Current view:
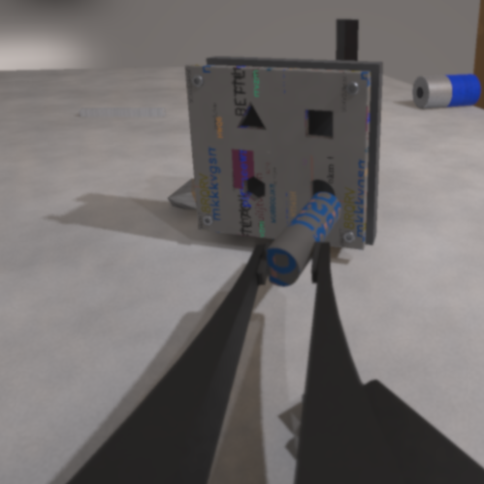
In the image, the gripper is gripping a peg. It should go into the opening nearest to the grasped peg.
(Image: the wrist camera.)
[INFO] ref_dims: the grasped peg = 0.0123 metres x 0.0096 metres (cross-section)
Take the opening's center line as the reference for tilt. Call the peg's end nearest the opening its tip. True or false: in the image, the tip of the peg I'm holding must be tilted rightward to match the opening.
False
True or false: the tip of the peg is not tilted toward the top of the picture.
False
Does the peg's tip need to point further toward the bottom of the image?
Yes
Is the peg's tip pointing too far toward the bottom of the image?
No
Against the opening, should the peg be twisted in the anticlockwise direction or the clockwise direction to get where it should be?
clockwise
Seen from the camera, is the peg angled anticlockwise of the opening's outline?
Yes
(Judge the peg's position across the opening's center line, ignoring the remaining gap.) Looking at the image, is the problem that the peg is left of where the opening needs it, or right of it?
It's right of it.
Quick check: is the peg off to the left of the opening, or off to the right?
It's off to the right.
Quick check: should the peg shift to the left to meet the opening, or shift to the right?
It should shift to the left.
